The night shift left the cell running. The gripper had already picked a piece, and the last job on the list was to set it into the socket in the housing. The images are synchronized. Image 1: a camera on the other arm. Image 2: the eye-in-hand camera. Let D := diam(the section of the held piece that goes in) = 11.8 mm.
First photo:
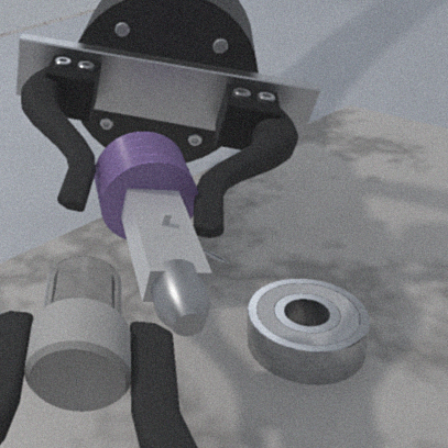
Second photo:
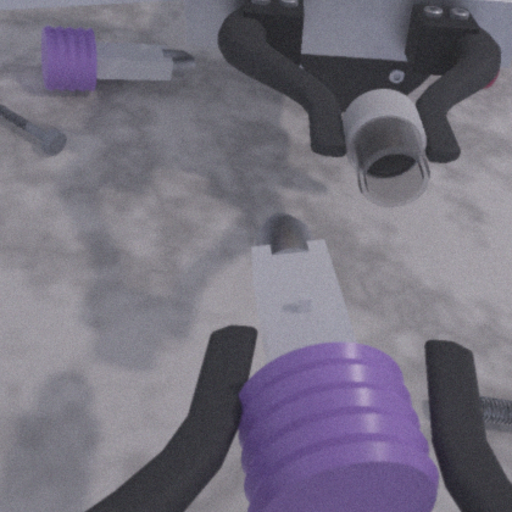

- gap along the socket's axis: 2 mm
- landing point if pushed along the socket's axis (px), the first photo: (190, 333)
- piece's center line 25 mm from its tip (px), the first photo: (164, 249)
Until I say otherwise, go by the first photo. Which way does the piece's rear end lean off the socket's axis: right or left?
left
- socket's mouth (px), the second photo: (394, 179)
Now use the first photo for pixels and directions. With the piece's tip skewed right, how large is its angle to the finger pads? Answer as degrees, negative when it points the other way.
+15.2
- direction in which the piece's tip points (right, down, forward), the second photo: [-0.18, -0.59, 0.79]
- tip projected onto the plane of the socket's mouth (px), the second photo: (279, 219)
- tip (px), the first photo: (189, 325)
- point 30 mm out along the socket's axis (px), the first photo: (90, 197)
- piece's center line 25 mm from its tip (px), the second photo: (300, 311)
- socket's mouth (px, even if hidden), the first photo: (84, 283)
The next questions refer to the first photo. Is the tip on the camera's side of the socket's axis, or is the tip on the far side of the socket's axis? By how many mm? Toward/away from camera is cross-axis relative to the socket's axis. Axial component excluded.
14 mm to the far side
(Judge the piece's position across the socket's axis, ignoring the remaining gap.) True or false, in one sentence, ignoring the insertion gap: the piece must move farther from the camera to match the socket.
False, it must not move farther from the camera.
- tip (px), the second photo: (279, 225)
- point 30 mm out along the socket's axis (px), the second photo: (419, 279)
